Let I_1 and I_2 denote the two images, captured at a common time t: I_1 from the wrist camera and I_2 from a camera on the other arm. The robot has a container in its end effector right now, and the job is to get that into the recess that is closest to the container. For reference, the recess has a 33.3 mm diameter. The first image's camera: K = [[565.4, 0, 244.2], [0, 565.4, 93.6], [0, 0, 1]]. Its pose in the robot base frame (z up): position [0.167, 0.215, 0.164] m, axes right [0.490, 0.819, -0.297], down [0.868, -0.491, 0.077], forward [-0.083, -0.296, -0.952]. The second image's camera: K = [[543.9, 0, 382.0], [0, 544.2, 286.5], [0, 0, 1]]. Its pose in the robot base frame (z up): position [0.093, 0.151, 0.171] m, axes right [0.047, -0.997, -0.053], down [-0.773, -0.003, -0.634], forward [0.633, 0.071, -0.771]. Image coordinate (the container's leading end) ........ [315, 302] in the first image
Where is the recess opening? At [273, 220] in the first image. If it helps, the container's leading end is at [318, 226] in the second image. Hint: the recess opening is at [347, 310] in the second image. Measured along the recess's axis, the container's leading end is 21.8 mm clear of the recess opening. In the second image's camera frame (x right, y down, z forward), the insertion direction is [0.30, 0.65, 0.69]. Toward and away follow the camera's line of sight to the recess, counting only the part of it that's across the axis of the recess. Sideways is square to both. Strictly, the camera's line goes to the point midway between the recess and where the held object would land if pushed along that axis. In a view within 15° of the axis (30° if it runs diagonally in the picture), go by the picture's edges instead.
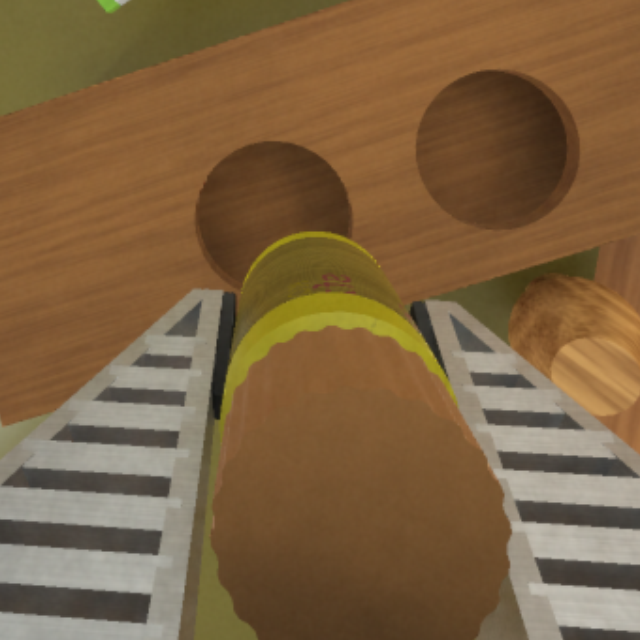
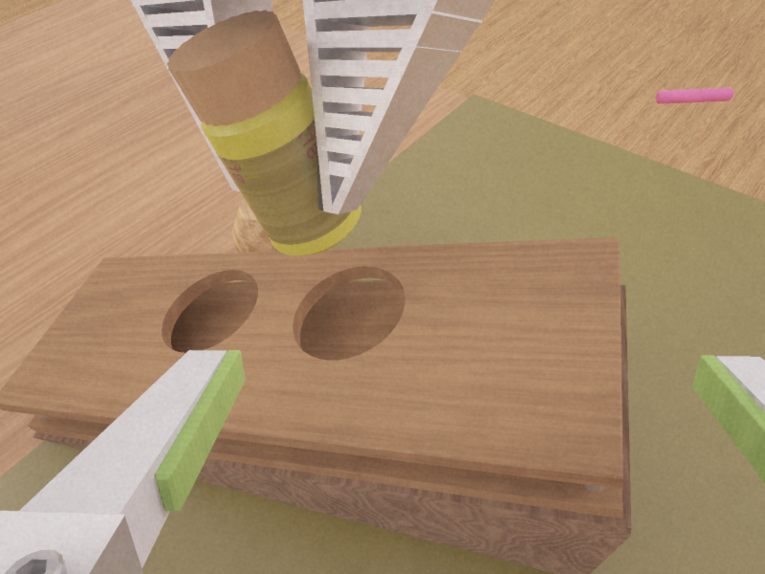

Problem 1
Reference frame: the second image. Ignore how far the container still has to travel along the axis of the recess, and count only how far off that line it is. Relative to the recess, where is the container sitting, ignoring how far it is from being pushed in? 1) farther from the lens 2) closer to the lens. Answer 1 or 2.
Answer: 1

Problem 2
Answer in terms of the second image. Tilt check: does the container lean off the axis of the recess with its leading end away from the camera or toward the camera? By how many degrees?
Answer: 0°
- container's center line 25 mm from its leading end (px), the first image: [328, 374]
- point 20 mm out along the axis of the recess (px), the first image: [273, 245]
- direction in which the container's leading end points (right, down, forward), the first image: [0.05, 0.00, 1.00]
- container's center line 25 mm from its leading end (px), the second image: [277, 148]
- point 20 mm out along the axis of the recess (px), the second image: [320, 260]
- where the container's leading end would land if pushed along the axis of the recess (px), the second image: [346, 280]
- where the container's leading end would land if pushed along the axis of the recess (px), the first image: [307, 264]

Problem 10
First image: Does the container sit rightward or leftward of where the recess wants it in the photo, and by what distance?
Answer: Rightward, 7.2 mm

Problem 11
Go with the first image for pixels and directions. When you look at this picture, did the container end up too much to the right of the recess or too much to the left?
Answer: right

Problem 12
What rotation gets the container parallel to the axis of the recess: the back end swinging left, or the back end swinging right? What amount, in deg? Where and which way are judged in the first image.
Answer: 0°
